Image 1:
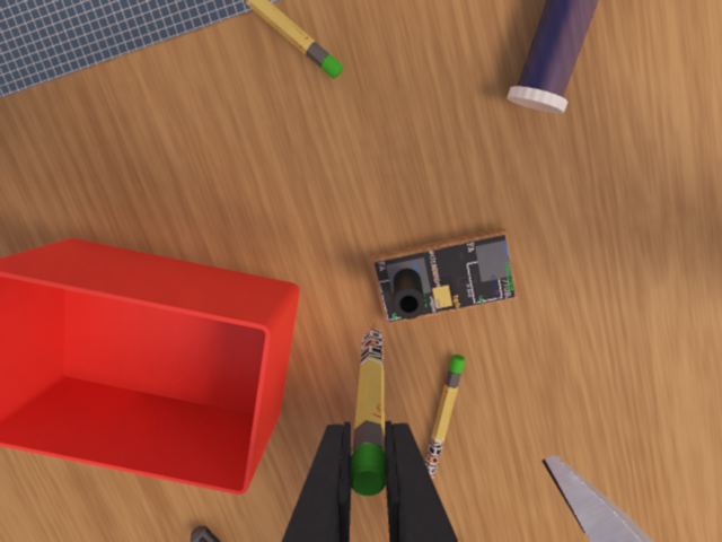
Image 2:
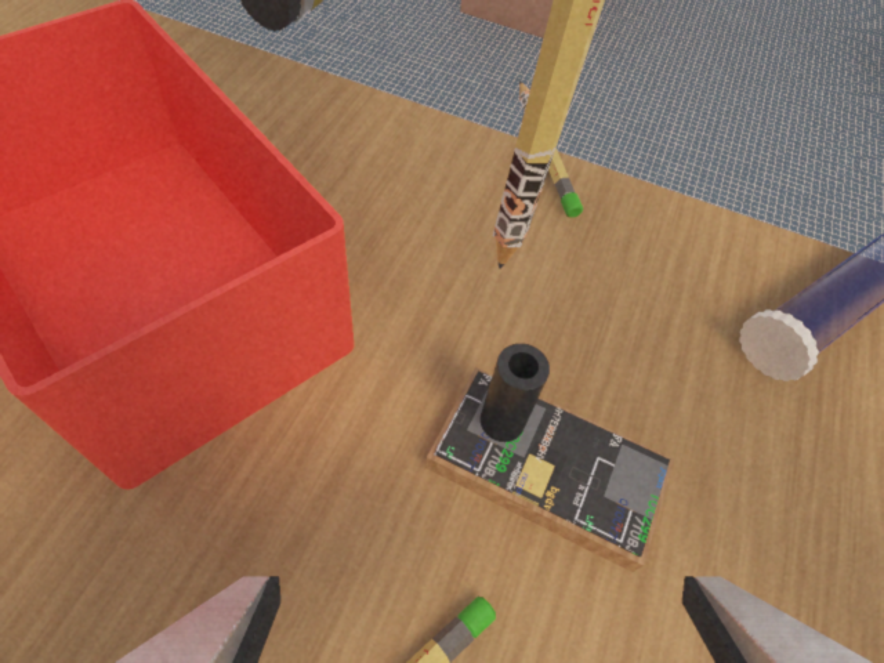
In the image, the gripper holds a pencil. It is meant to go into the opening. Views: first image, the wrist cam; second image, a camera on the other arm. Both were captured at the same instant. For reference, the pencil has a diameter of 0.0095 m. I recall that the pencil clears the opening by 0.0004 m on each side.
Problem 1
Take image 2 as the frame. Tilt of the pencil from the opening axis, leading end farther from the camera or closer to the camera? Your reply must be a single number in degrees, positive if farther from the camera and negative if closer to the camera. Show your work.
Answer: If it were straight, the pencil would be seen about 40° from end-on
It's seen about 39° from end-on
Its back end leans 40 - 39 = 1° closer to the camera, so its leading end points farther from the camera
=> 1
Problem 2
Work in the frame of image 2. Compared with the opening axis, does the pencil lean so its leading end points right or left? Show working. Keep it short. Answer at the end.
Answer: Leading end at x=500, y=267
50 mm back along its center line: x=540, y=131
If it were straight, that would be at x=534, y=128
The difference has a component of 6.6 px right
At about 4.46 px/mm, that's 6.6 / 4.46 = 1.5 mm
Its back end leans asin(1.5 / 50) = 2° that way, so its leading end points left
=> Left
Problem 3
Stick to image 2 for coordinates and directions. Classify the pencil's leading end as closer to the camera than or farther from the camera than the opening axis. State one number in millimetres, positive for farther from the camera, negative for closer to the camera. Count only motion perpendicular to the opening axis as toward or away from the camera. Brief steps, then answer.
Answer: Image 2: leading end at x=500, y=267, opening at x=523, y=365
Image 1: leading end at x=373, y=325, opening at x=408, y=304
Let g be the gap along the axis, d the offset away from image 2's camera, and s the offset to the right in image 2
s ≈ -16.0 mm
In image 2 it looks 24.3 mm out along the axis: 0.53 g + 0.85 d + 0.06 s = 24.3
In image 1 it looks 8.9 mm out along the axis: 0.32 g - 0.91 d - 0.27 s = 8.9
Solving: g = 35.6 mm, d = 7.5 mm
=> 7.5
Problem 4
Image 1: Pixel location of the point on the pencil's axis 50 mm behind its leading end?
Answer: x=371, y=373
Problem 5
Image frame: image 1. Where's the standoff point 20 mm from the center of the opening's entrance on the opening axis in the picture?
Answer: x=409, y=316
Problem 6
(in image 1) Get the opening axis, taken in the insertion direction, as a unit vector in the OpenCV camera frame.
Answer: [0.06, -0.26, 0.96]
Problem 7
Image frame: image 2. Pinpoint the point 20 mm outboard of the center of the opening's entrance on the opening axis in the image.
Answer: x=535, y=333
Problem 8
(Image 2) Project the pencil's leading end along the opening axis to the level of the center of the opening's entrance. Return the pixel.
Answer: x=483, y=333
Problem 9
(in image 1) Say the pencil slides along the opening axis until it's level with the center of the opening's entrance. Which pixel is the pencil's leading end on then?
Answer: x=376, y=301
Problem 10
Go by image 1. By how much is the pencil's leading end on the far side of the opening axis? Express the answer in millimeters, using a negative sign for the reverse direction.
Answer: -1.0
